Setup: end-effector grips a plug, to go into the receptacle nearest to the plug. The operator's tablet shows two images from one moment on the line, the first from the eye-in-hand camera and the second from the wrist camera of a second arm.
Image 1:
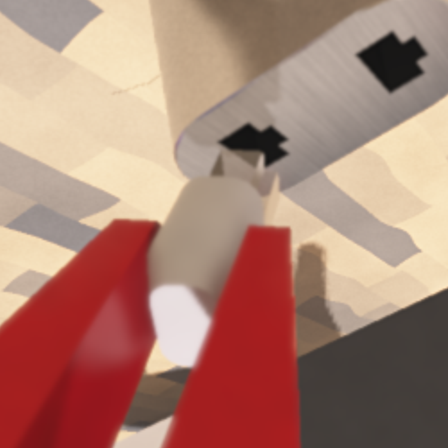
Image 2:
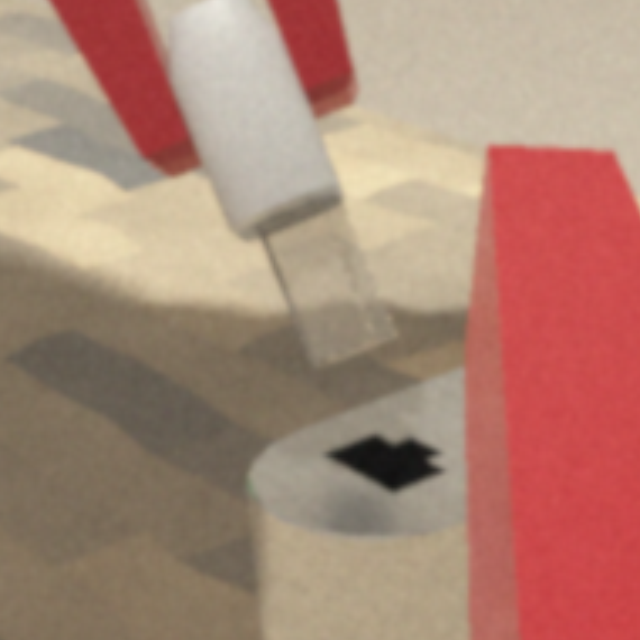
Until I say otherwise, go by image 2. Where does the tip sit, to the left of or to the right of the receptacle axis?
left

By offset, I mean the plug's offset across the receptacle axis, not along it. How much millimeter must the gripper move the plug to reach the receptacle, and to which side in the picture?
3.1 mm to the right

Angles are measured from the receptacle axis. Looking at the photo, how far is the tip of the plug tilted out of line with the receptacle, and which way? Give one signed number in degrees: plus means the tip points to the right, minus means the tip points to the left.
17.7°

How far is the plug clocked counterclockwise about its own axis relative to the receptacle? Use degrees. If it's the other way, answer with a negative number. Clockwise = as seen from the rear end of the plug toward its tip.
-33.9

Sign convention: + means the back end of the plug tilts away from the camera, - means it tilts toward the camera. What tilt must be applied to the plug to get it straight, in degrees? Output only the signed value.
-26.4

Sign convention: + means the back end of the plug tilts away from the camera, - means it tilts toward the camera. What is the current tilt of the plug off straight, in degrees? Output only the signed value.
+26.4

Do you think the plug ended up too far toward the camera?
No

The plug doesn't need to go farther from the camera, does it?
No, it doesn't.
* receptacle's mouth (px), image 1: [254, 148]
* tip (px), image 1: [245, 183]
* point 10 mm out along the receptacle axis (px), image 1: [264, 194]
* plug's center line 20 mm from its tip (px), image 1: [218, 250]
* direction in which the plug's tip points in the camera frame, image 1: [0.04, -0.63, 0.77]
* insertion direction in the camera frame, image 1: [-0.24, -0.89, 0.39]
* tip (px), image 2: [345, 355]
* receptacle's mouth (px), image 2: [383, 462]
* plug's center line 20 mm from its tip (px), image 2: [272, 171]
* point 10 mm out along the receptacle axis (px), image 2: [377, 372]
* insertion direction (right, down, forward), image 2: [0.08, 0.90, 0.43]
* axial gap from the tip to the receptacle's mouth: 10.2 mm
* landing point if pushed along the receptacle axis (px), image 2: [352, 446]
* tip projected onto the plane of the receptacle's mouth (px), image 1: [235, 134]

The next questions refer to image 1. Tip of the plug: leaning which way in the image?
Right
